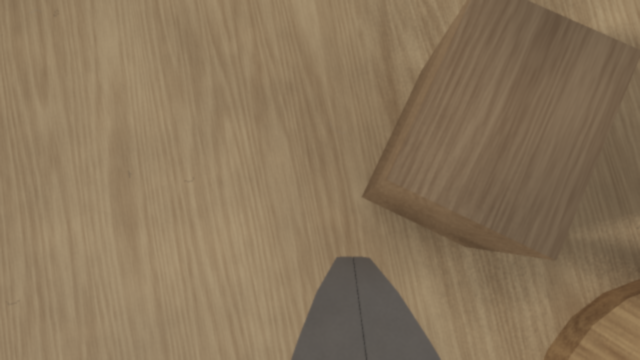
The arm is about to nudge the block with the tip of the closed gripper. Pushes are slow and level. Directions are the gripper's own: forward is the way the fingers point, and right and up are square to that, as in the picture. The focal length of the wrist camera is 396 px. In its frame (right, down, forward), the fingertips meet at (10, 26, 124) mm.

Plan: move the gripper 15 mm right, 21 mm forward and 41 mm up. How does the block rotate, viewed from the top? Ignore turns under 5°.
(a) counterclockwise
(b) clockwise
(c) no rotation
b
